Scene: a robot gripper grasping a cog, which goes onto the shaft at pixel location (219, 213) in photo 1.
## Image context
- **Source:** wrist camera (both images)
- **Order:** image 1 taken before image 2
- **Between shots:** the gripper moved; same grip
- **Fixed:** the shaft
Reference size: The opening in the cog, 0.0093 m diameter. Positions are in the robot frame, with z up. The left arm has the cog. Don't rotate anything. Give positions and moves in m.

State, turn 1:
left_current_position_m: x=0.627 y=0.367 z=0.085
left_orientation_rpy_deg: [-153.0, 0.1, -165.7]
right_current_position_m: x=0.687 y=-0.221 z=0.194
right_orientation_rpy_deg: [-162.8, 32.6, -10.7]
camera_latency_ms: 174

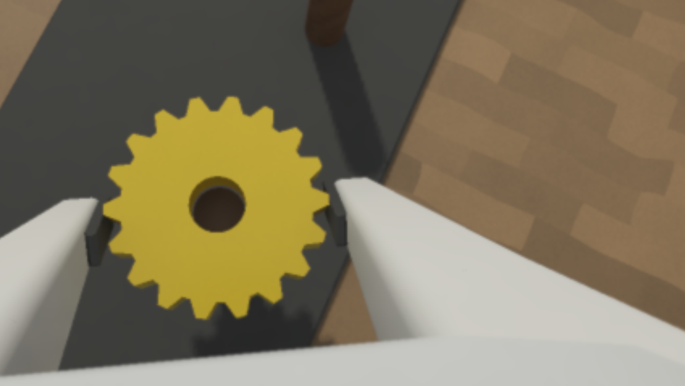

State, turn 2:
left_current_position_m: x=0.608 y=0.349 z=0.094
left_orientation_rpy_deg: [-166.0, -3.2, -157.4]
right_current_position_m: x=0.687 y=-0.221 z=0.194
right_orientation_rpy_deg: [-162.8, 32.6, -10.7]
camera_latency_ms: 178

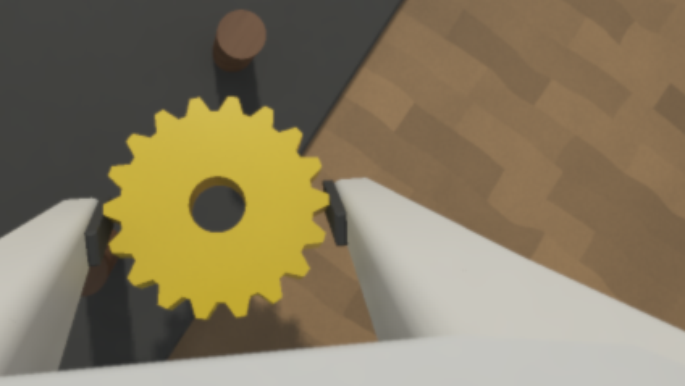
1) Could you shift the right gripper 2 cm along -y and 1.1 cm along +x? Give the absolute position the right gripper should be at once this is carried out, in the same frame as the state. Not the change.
x=0.698 y=-0.241 z=0.194
